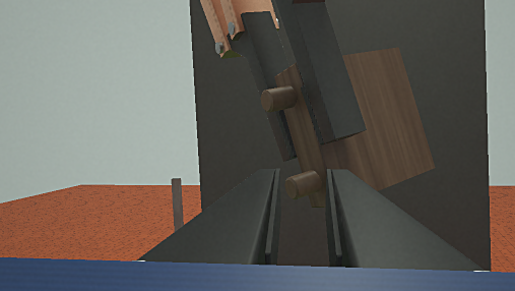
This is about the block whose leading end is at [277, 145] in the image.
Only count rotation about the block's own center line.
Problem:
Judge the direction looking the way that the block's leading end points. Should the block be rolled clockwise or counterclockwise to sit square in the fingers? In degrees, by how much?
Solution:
5° clockwise

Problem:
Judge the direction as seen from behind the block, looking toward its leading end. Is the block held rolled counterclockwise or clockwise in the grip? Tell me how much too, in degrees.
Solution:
5° counterclockwise

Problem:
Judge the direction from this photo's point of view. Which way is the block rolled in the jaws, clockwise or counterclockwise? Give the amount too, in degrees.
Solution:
5° clockwise

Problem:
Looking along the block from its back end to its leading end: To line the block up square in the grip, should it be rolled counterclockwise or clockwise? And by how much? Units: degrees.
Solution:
5° clockwise
